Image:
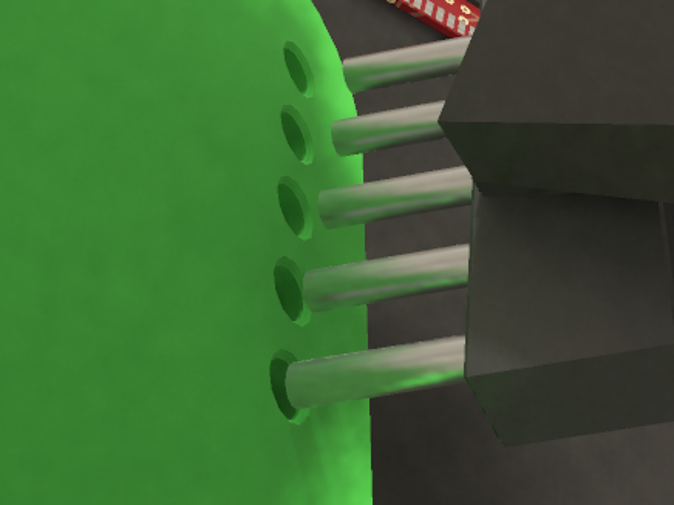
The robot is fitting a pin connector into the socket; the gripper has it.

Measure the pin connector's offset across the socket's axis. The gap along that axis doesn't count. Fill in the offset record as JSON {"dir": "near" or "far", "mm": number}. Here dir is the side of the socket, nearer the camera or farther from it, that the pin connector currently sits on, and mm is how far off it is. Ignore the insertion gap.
{"dir": "far", "mm": 0.6}
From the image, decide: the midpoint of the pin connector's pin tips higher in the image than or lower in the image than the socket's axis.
lower
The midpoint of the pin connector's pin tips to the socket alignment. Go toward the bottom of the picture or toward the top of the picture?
up
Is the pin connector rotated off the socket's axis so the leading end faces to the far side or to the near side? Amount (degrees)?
0°
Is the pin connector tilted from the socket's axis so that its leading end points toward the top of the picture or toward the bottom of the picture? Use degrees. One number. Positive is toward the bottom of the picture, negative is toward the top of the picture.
-9
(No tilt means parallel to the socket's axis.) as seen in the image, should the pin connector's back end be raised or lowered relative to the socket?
it should be raised.
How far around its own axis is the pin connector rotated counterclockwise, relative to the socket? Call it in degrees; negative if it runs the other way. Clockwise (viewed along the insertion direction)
-4
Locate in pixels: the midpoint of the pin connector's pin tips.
[326, 209]
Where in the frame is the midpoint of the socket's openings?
[295, 207]
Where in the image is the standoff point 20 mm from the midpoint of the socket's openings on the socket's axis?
[534, 124]
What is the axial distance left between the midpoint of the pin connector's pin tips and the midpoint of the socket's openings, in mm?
2.0 mm
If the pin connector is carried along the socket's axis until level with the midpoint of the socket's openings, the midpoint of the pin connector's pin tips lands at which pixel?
[303, 217]
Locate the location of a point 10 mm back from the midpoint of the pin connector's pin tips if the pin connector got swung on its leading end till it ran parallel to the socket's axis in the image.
[443, 168]
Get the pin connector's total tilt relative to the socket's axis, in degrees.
9°
